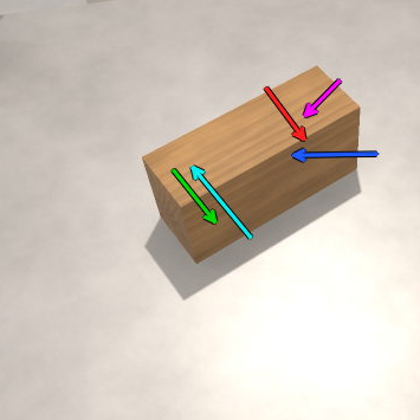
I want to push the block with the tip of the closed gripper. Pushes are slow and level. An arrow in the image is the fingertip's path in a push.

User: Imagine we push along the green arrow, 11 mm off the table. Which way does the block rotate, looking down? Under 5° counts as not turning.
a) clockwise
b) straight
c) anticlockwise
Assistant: c
